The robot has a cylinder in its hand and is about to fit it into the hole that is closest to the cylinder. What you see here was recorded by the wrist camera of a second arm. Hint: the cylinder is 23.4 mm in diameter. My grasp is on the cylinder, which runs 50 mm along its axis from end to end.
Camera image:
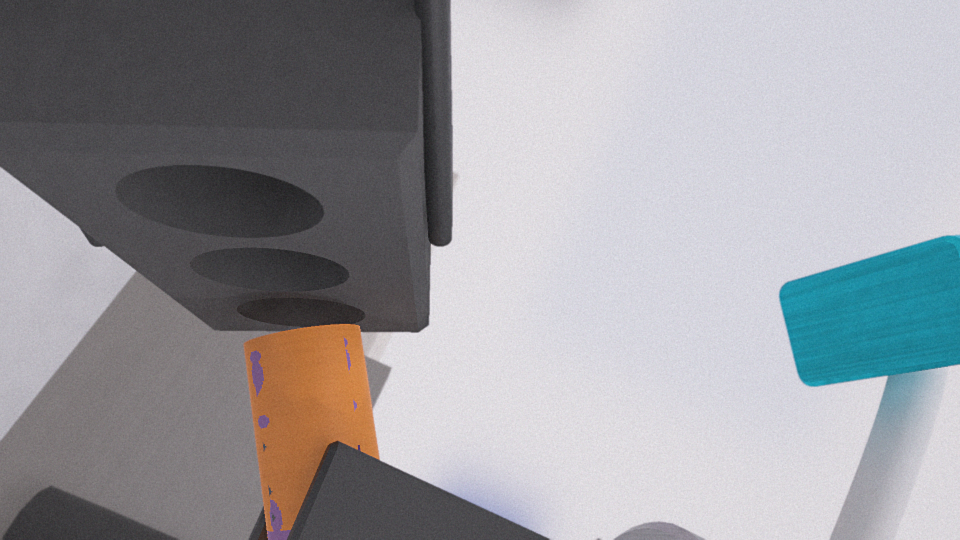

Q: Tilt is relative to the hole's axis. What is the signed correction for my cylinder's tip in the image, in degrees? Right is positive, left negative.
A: 11°

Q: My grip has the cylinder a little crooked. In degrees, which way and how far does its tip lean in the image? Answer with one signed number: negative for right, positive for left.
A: 11°

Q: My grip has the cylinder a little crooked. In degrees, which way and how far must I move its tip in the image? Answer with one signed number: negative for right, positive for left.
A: -11°

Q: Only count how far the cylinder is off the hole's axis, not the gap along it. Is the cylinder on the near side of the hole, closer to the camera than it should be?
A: Yes

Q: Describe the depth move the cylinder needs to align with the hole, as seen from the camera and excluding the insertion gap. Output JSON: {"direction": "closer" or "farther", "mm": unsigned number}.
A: {"direction": "farther", "mm": 8.2}

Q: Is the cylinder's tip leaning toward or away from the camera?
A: It's leaning toward the camera.

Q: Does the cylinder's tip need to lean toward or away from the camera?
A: It needs to lean away from the camera.

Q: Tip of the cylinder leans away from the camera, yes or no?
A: No
